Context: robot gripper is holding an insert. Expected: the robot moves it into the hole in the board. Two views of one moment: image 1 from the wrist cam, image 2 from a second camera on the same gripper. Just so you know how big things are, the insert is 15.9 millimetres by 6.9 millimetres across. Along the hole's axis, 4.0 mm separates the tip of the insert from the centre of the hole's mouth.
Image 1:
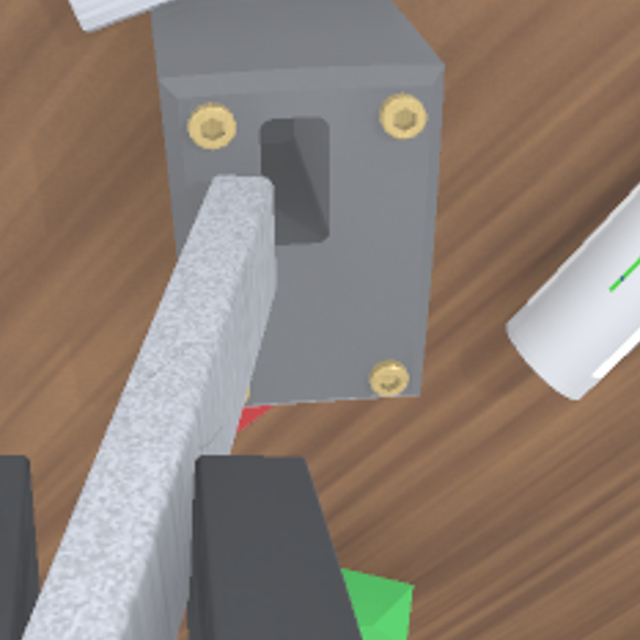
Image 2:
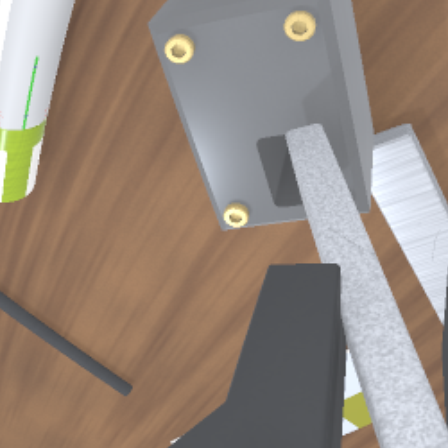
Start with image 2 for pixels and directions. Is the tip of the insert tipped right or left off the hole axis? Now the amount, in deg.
14° left
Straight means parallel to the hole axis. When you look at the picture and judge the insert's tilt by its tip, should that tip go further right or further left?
The tip should go further right.
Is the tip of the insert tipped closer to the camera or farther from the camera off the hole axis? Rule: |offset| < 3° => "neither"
farther
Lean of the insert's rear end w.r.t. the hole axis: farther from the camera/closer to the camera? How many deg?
7° closer
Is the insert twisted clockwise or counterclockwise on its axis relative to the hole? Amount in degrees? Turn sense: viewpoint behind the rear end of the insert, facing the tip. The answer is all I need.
0°
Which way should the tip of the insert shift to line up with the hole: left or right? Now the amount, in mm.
4.5 mm left
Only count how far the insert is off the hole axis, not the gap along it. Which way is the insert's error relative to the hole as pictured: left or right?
Right
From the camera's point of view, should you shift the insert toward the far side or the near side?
The far side
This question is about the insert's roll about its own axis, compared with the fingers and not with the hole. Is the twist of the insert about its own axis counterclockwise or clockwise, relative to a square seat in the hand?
counterclockwise
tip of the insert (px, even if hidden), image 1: [246, 233]
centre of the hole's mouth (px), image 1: [296, 183]
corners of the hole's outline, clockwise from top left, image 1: [258, 119], [329, 116], [329, 242], [264, 246]
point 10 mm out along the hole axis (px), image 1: [309, 223]
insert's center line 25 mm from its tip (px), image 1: [202, 360]
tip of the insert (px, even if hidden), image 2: [310, 161]
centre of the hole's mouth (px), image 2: [284, 172]
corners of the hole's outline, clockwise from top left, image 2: [254, 139], [295, 133], [313, 203], [275, 208]
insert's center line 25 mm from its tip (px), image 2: [338, 237]
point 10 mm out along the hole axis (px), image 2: [278, 201]
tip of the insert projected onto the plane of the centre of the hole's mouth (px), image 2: [313, 150]
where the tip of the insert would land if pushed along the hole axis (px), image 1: [242, 217]
